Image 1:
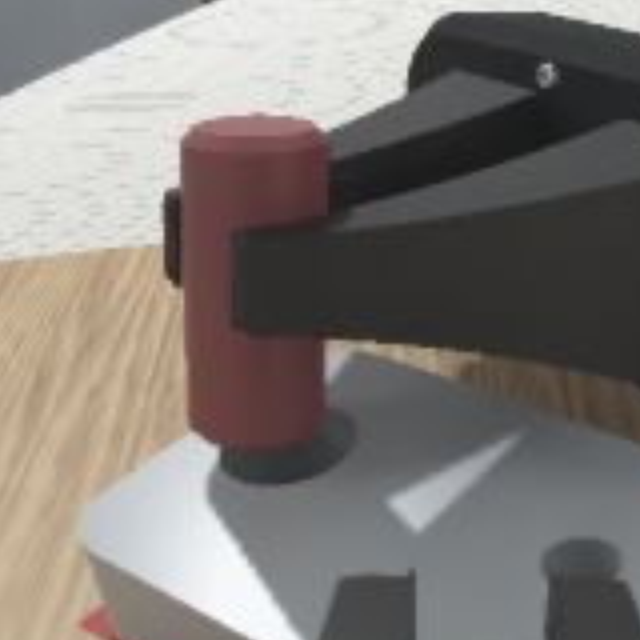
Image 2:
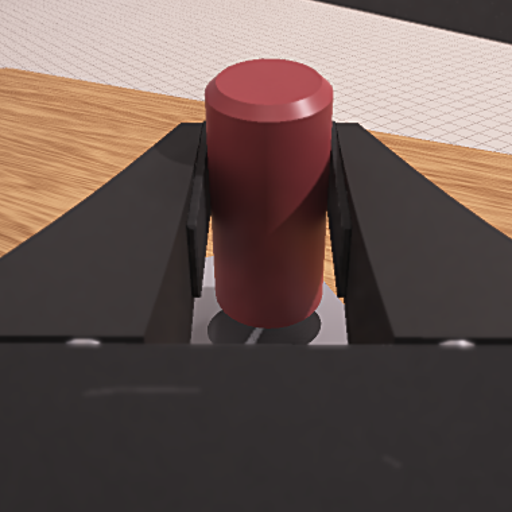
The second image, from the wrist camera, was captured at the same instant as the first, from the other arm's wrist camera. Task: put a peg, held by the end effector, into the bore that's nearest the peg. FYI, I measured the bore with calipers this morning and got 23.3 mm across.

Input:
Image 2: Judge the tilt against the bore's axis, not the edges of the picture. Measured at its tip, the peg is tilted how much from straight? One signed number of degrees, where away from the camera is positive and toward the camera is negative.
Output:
+14°
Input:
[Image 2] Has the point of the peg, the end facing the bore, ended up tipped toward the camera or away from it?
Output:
Away from it
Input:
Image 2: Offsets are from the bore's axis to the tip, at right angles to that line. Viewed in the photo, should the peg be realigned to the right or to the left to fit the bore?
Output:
Left
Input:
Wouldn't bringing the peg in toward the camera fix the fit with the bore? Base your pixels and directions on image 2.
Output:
Yes
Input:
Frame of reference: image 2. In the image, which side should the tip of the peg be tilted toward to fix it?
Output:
Right
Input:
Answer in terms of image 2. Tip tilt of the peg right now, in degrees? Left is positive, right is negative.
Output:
+3°
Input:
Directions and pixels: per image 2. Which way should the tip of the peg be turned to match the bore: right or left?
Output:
Right
